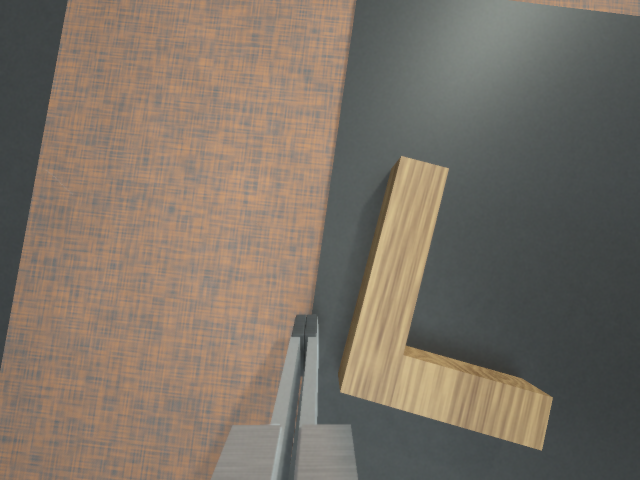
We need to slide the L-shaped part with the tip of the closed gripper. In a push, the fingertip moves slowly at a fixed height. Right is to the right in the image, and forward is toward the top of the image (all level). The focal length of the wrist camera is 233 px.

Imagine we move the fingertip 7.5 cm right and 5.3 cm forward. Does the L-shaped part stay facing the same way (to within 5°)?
No

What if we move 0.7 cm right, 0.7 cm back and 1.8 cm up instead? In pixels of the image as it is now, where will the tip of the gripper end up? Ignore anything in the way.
(318, 357)
